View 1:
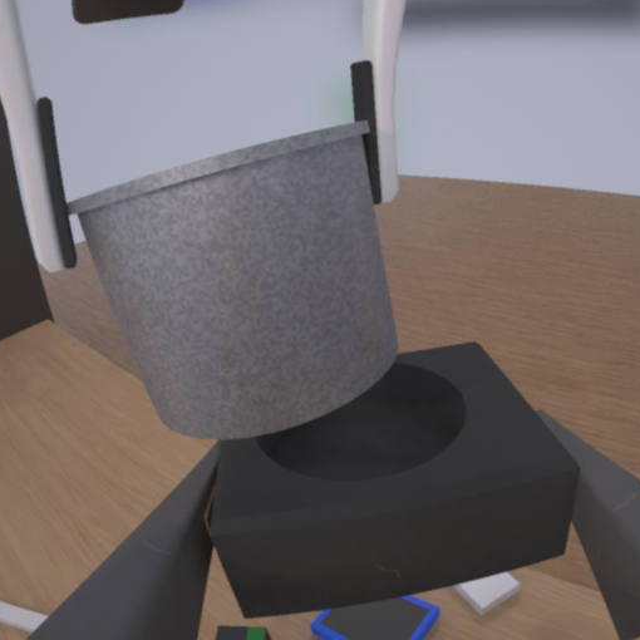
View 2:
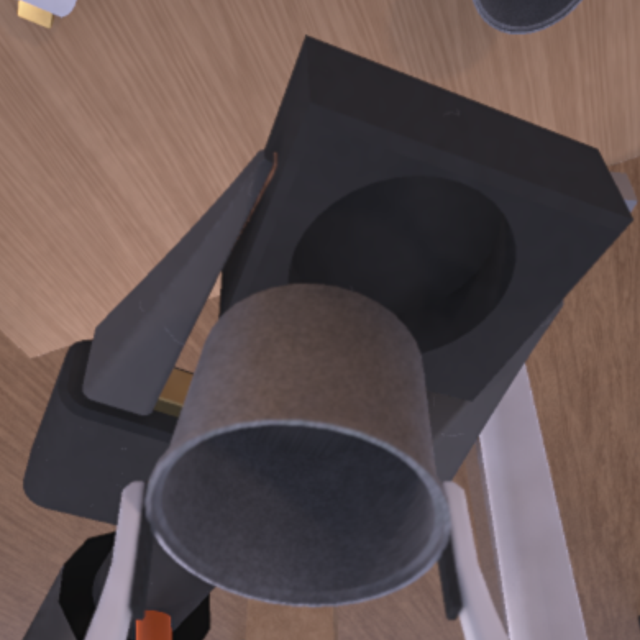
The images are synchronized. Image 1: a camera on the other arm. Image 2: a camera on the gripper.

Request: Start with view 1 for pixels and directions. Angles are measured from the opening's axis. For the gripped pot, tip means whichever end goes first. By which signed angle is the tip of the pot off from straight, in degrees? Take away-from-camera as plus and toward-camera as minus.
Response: -3°
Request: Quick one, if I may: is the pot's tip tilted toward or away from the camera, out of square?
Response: Toward
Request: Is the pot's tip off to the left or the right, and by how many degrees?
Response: The right, 8°
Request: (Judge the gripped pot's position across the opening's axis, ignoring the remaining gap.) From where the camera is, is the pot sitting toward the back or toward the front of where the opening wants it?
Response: front
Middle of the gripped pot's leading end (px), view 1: (274, 367)
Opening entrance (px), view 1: (359, 411)
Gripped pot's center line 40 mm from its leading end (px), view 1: (215, 162)
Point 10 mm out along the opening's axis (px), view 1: (354, 375)
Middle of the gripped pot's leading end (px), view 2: (310, 379)
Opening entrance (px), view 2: (399, 278)
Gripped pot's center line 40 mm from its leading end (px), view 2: (295, 524)
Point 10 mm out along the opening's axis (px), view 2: (404, 308)
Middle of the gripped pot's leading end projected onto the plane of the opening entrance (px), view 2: (307, 309)
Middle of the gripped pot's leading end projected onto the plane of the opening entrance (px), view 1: (292, 460)
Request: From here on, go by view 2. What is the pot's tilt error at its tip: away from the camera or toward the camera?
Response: The tip is off by 7° away from the camera.
